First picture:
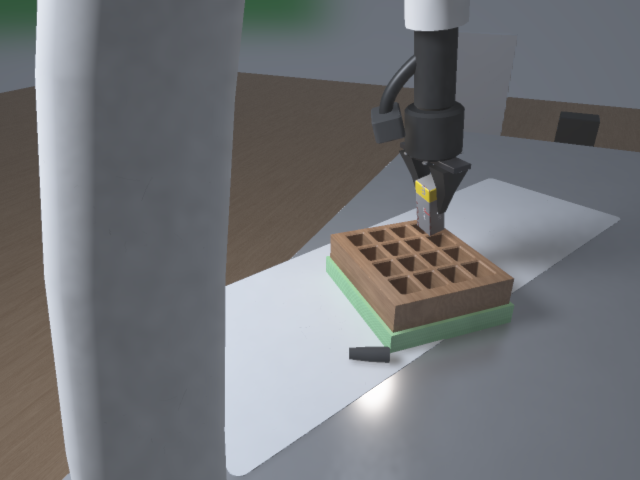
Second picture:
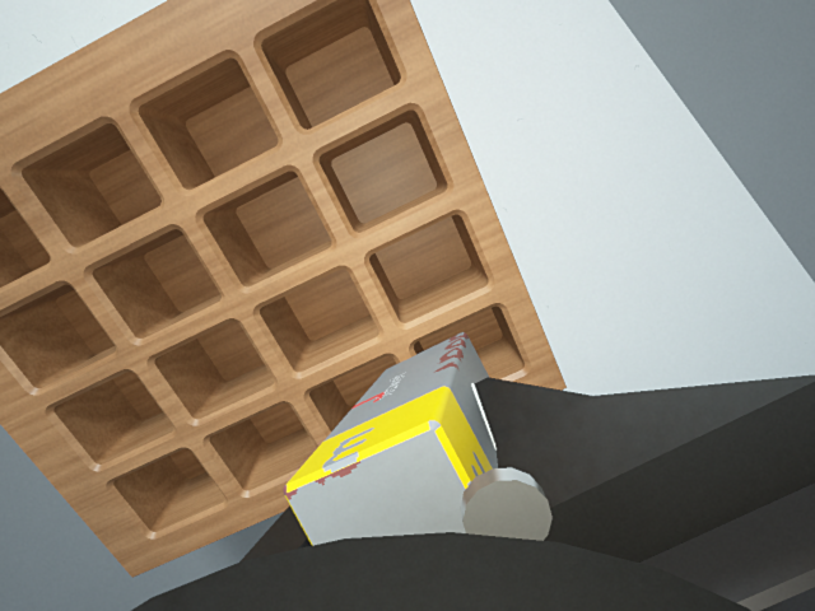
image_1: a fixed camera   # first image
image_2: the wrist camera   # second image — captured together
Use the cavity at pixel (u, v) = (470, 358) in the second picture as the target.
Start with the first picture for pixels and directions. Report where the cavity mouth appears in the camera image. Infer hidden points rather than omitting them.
(424, 227)

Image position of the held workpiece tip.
(430, 227)

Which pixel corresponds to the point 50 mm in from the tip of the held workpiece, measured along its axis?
(430, 192)

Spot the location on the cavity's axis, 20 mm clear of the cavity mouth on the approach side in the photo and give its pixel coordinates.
(426, 211)

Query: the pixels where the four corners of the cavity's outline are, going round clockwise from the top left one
(410, 224), (426, 221), (439, 230), (422, 233)

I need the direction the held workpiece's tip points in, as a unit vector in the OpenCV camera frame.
[0.15, 0.75, 0.64]

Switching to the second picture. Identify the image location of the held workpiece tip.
(440, 383)

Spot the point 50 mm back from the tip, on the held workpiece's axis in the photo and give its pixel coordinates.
(405, 473)

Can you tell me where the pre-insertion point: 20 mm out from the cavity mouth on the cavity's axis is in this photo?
(485, 390)

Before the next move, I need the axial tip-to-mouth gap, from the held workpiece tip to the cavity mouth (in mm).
4.9 mm

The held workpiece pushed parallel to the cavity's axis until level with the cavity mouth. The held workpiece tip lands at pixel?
(438, 375)

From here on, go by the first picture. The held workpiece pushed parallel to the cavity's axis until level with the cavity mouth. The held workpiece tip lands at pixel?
(430, 231)

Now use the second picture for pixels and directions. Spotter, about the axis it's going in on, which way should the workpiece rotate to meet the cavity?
Clockwise

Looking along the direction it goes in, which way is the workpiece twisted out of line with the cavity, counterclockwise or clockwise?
It's twisted 4° counterclockwise out of line.

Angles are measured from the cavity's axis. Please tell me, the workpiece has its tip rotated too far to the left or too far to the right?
Too far to the right.

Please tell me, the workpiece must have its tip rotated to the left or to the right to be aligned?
To the left.

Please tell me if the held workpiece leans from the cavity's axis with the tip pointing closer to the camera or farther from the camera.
farther

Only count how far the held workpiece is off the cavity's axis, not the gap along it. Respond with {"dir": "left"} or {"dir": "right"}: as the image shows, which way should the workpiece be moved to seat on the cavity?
{"dir": "right"}

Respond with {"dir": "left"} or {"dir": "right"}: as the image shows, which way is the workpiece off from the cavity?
{"dir": "left"}

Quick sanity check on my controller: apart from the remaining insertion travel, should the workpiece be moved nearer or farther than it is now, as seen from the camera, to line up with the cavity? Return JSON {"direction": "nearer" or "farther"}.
{"direction": "nearer"}

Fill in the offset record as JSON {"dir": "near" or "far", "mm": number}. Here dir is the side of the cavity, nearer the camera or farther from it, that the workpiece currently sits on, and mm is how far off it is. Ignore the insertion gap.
{"dir": "far", "mm": 1.9}

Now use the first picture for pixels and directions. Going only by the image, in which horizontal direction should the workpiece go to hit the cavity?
Leftward

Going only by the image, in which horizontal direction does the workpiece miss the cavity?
Rightward
